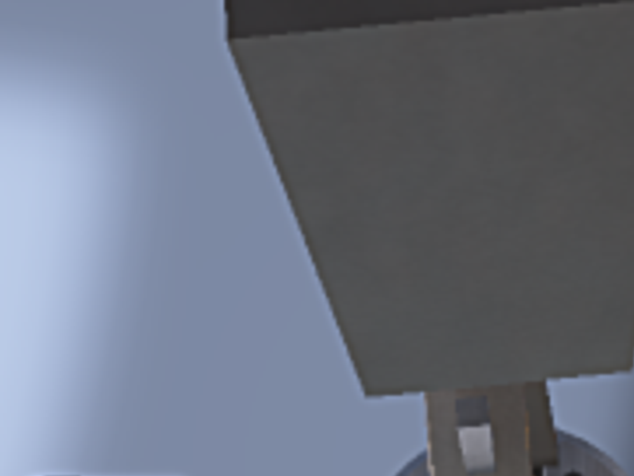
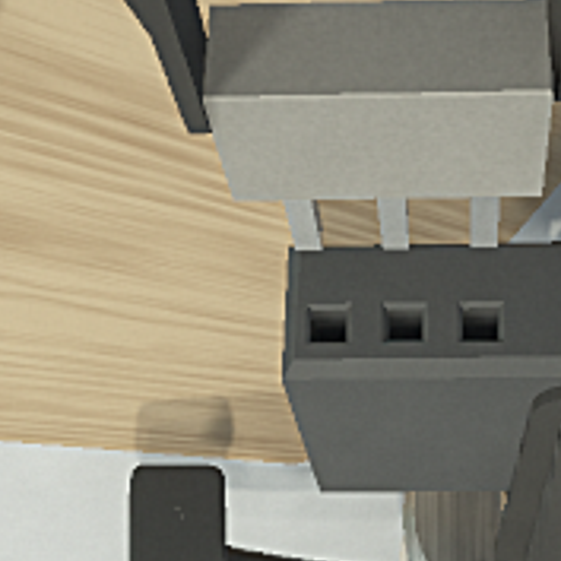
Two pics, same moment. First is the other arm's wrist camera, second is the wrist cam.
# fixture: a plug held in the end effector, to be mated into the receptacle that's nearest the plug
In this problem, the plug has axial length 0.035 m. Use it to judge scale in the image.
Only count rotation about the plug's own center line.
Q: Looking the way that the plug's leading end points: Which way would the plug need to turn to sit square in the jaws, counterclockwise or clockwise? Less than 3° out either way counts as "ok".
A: Counterclockwise
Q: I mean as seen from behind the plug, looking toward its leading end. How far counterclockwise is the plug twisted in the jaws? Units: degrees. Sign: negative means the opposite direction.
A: -5
